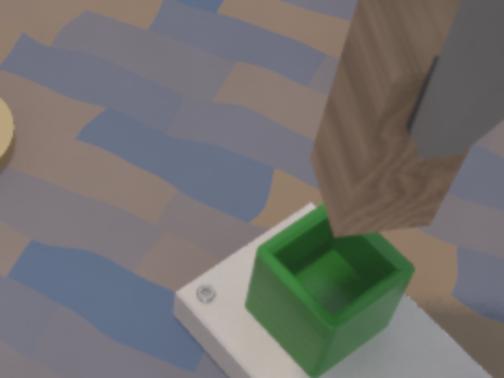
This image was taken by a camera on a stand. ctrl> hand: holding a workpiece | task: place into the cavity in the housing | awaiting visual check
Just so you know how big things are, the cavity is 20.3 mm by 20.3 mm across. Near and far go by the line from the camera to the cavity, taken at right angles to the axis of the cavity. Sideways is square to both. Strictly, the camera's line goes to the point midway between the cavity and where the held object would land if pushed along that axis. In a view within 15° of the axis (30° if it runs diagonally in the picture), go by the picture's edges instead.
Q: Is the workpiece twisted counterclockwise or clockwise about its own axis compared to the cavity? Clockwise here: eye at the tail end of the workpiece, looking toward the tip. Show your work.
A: Across its tip, its midline runs from (324, 197) to (410, 187)
Matched to the cavity, that would run from (335, 214) to (399, 171)
So it's rolled about 28° clockwise
=> Clockwise
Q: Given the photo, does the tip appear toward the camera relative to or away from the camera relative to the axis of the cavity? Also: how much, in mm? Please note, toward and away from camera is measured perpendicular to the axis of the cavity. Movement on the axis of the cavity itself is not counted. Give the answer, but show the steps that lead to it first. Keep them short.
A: Tip at (367, 192), cavity at (335, 258)
Gap along the axis ≈ 32.1 mm
Pushed straight in, it lands at (337, 275)
Its miss has a component of 15.4 px toward the camera
Scale that way ≈ 3.66 px/mm
Offset = 15.4 / 3.66 = 4.2 mm
=> Toward, 4.2 mm
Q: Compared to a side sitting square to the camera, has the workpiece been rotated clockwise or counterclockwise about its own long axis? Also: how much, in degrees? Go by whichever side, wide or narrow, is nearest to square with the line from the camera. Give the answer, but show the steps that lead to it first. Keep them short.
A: Across its tip, its midline runs from (324, 197) to (410, 187)
Square to the camera, that would run from (325, 177) to (411, 209)
So it's rolled about 34° counterclockwise
=> Counterclockwise, 34 degrees
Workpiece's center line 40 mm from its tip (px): (425, 52)
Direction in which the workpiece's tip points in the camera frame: [-0.03, 0.50, 0.86]
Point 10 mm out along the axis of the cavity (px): (344, 234)
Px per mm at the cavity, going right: 4.4
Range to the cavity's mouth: 23.4 cm
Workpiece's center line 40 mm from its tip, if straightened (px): (420, 50)
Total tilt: 1 degree
